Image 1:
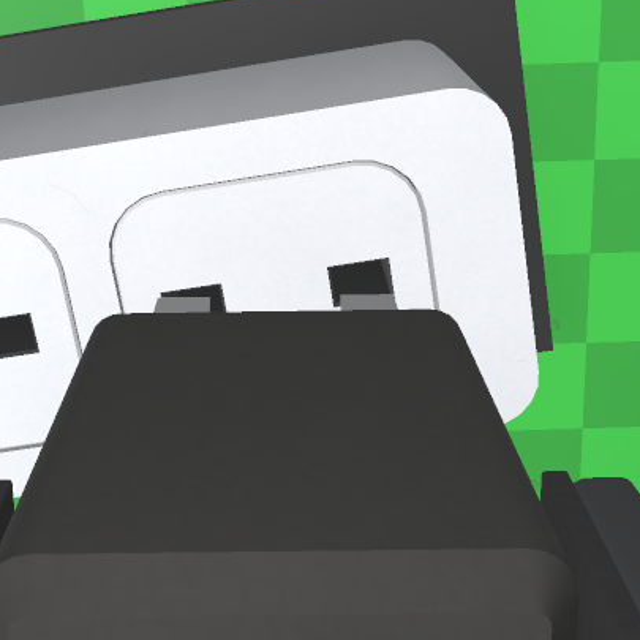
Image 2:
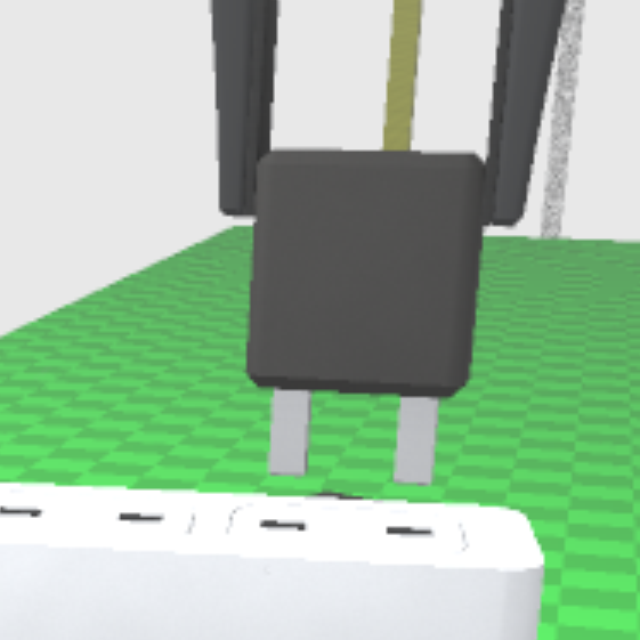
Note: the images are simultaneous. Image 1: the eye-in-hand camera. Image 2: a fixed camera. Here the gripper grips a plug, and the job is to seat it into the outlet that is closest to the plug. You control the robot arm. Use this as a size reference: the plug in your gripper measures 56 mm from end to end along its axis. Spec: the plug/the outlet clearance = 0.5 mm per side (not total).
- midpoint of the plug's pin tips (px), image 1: (275, 309)
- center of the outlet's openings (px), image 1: (277, 295)
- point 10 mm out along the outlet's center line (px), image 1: (278, 332)
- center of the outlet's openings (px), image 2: (346, 528)
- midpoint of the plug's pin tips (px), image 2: (349, 479)
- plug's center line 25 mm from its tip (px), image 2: (360, 335)
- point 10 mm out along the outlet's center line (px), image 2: (350, 472)
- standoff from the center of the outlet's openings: 8.4 mm
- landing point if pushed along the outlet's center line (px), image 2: (346, 525)
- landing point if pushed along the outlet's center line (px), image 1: (274, 279)

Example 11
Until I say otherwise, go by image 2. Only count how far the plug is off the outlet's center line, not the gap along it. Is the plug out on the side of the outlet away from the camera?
Yes

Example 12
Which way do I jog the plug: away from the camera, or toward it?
toward

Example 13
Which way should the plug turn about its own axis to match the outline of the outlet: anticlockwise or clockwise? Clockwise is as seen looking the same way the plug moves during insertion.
anticlockwise

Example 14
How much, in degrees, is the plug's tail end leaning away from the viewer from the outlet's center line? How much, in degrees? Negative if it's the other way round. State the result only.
3

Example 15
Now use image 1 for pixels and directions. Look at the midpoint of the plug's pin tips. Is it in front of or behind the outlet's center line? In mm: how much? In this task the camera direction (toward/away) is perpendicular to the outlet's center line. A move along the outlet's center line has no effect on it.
in front, 2.2 mm

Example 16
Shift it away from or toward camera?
Away
